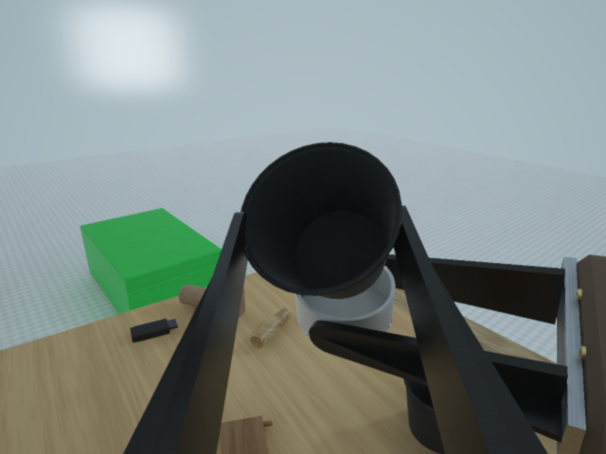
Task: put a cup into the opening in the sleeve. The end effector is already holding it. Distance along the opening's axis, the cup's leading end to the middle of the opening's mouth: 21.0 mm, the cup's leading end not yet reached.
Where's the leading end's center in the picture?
x=339, y=252
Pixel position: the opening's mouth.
x=344, y=282
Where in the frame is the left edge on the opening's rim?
x=298, y=281
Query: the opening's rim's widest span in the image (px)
93 px
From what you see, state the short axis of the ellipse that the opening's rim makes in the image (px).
65 px
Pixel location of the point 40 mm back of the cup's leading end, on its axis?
x=321, y=221
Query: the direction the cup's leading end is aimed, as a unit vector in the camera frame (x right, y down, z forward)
[0.27, 0.39, 0.88]
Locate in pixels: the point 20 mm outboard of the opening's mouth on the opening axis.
x=344, y=253
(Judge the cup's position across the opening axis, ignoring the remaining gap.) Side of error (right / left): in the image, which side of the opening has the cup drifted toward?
Left
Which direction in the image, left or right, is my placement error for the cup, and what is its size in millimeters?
Left, 2.6 mm
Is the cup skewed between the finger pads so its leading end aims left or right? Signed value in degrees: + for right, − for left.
13
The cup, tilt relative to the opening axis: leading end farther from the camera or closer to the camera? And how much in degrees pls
farther, 31 degrees
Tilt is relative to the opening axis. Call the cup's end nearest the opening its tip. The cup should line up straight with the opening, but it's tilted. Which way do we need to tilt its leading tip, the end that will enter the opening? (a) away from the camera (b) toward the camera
b
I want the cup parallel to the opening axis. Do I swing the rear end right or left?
right
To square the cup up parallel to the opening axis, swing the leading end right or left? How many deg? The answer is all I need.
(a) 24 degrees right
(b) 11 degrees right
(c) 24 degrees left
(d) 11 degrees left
d
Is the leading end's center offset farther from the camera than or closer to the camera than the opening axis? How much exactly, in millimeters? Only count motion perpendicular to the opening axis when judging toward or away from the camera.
closer, 0.2 mm
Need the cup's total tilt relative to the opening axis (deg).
32 degrees
